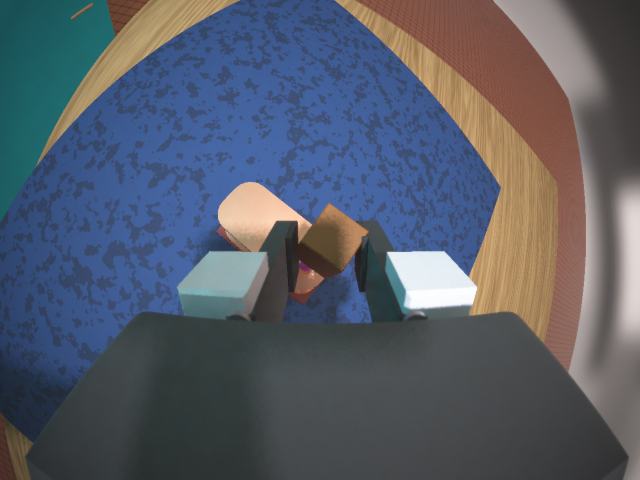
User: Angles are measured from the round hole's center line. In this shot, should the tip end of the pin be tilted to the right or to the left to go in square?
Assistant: It should be tilted to the right.

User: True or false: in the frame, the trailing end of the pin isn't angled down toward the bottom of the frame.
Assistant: False
